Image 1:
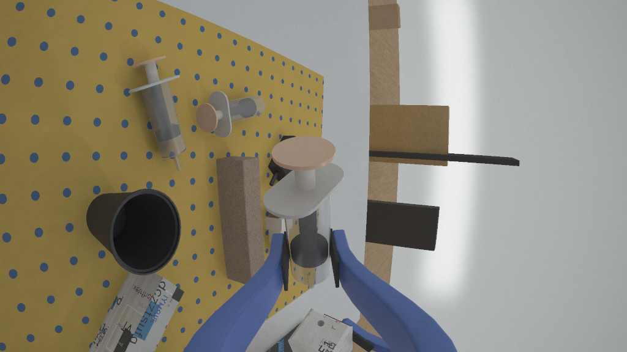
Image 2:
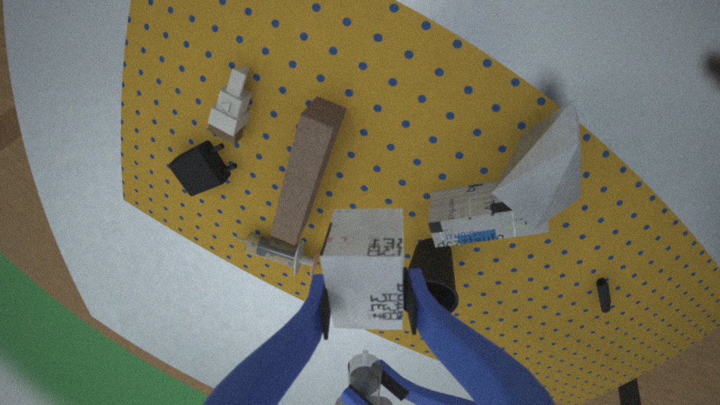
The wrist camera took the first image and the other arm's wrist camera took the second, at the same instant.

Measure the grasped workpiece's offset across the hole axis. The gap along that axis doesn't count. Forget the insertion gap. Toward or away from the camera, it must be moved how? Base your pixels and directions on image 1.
Toward the camera
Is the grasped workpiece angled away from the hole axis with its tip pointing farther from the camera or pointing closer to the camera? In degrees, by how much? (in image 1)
closer, 2°
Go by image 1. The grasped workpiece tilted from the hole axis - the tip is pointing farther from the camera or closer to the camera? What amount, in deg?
closer, 2°
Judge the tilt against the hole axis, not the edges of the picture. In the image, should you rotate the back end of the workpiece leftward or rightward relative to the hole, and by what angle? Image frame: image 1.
Leftward, 4°
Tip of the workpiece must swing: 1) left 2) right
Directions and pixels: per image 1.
2
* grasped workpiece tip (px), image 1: [311, 286]
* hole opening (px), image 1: [320, 323]
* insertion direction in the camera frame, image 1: [0.11, 0.80, 0.60]
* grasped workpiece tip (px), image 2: [365, 351]
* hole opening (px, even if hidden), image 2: [358, 300]
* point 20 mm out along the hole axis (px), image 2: [362, 329]
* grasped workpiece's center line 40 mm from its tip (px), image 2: [364, 391]
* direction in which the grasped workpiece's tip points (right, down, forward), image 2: [0.00, -0.87, -0.49]
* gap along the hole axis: 40.5 mm
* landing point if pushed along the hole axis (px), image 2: [358, 297]
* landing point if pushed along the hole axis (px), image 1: [318, 321]
